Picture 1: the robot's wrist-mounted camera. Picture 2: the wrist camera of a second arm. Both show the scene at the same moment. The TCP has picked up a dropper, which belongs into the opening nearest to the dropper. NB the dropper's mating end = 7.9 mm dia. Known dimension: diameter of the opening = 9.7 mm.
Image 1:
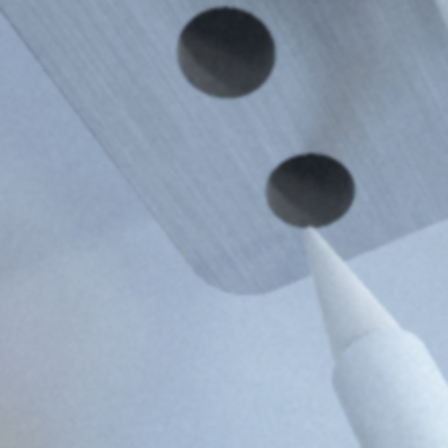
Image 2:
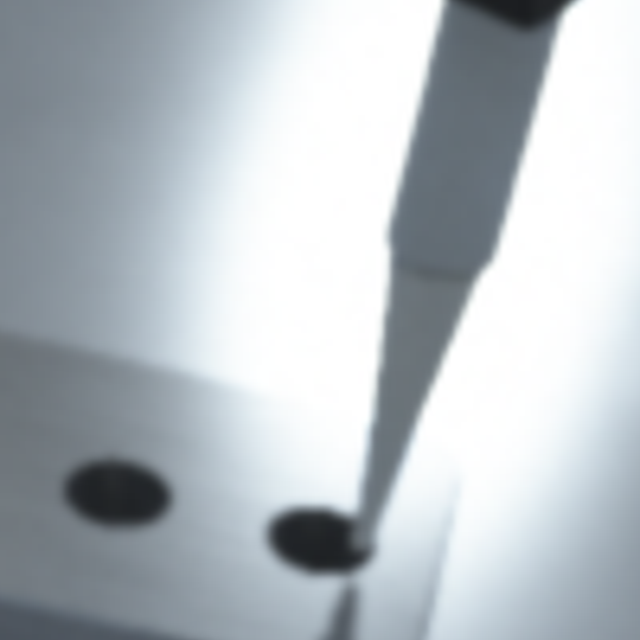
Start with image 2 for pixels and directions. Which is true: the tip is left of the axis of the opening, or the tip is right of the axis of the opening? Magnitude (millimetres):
right, 3.5 mm
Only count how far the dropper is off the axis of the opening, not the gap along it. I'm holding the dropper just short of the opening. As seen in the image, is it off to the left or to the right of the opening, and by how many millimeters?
To the right, 3.5 mm
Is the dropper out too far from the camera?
No
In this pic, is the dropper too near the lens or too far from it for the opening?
Too near
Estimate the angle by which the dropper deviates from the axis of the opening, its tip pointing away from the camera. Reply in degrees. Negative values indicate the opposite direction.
-15
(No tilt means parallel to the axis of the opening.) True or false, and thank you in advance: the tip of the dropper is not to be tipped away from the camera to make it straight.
False
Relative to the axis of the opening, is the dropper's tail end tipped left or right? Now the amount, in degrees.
right, 1°
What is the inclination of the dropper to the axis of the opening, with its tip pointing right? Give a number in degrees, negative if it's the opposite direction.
-1
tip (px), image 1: (308, 233)
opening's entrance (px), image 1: (310, 192)
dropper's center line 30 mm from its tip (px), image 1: (395, 399)
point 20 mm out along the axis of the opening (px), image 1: (314, 316)
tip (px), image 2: (361, 547)
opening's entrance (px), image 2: (320, 540)
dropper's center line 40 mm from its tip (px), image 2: (489, 60)
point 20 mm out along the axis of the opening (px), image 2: (365, 345)
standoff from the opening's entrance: 1.9 mm
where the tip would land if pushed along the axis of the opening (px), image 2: (357, 564)
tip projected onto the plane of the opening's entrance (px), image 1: (308, 222)
